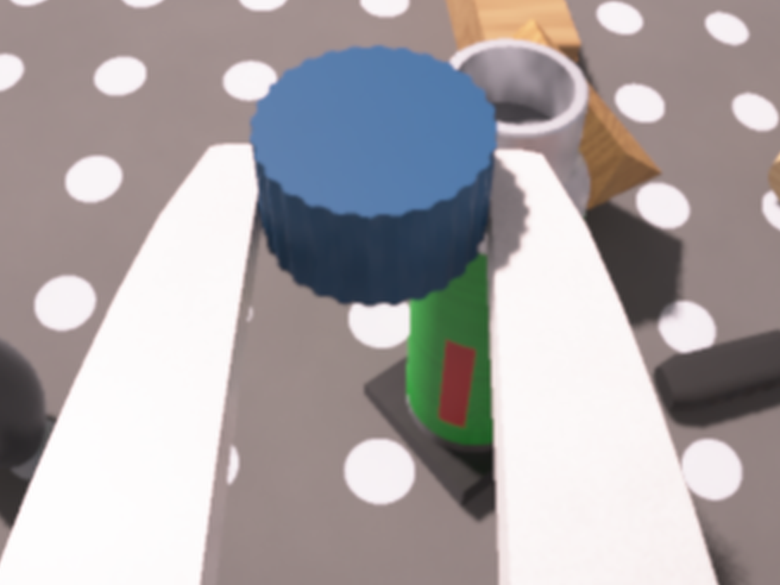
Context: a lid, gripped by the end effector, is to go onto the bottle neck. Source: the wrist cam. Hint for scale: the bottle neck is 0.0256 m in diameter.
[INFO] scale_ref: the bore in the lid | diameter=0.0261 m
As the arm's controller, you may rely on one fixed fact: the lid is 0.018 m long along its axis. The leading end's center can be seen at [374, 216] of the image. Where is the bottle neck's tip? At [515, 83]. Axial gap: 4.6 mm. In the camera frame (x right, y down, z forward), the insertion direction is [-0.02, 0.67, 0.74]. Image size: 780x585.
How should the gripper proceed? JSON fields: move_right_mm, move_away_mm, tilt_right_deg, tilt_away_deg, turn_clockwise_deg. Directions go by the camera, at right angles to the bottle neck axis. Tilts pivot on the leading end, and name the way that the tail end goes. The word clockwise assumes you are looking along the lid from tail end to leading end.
{"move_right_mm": 20.1, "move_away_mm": 36.3, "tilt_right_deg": 0, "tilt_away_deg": 0, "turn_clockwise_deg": 0}
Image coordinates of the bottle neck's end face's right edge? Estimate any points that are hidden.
[586, 89]
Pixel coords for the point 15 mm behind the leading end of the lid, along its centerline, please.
[374, 139]
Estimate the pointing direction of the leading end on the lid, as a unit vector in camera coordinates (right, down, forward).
[-0.02, 0.67, 0.74]
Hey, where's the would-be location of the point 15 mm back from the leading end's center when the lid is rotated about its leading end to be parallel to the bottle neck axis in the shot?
[374, 139]
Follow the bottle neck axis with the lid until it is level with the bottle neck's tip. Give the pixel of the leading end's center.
[374, 237]
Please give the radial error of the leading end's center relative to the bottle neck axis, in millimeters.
42 mm
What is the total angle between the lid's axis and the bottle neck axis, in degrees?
0 degrees
